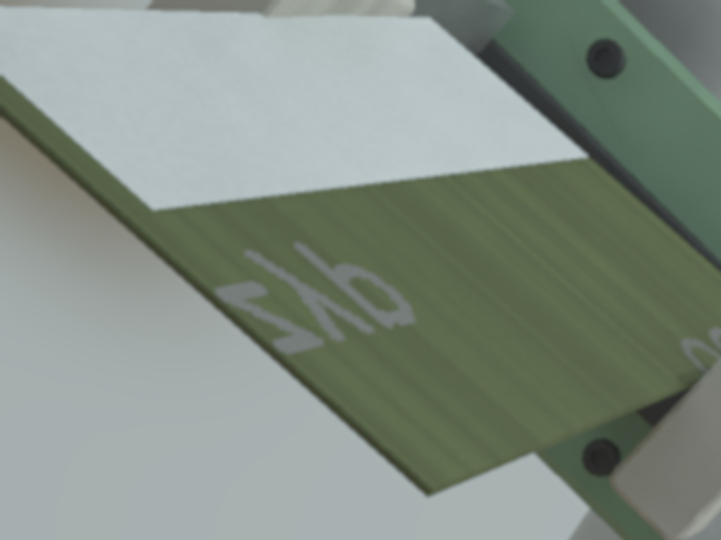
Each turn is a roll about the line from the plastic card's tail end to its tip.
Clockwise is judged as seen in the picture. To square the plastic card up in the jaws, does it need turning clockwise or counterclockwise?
clockwise
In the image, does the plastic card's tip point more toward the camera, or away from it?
toward
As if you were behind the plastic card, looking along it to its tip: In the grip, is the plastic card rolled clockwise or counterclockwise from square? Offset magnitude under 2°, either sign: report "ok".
clockwise
